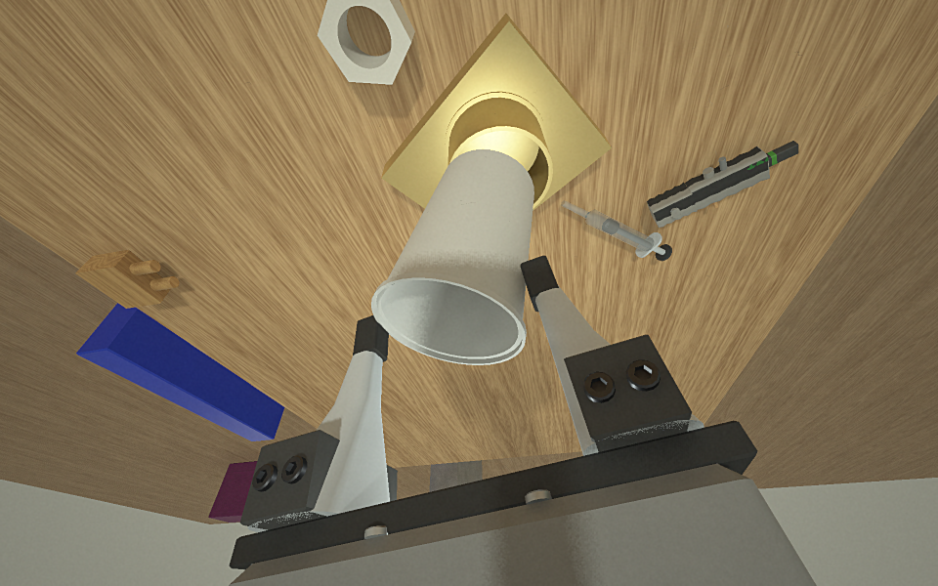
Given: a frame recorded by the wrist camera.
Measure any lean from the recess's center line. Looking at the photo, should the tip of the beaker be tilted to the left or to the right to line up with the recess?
To the left.
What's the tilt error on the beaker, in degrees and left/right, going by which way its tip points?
14° right
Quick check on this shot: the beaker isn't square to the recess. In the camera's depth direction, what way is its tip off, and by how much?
Toward the camera, 3°
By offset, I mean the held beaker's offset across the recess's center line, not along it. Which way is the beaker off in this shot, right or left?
It's off to the left.
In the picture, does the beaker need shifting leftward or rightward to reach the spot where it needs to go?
It needs shifting rightward.
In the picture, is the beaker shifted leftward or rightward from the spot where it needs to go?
It's shifted leftward.
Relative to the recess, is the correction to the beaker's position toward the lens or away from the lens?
Toward the lens
